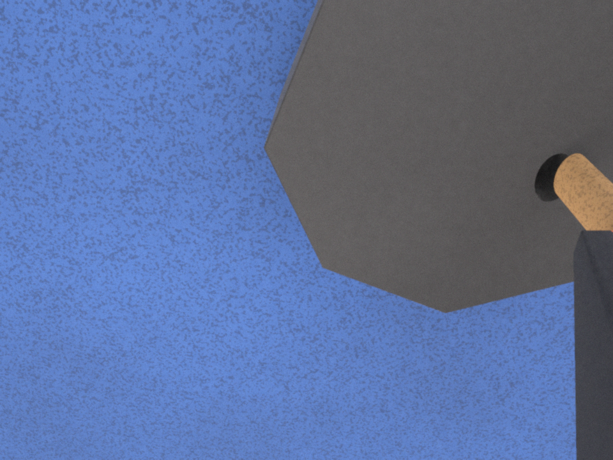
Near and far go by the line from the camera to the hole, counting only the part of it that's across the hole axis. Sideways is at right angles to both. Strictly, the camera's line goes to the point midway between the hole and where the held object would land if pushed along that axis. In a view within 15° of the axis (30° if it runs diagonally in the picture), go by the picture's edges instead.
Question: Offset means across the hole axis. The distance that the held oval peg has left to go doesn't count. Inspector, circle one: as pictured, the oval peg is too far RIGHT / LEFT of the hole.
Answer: Right
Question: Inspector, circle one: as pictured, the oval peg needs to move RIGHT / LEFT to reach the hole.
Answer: Left
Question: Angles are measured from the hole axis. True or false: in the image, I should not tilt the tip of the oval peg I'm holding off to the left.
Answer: True
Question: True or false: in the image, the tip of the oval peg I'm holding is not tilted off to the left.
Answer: False
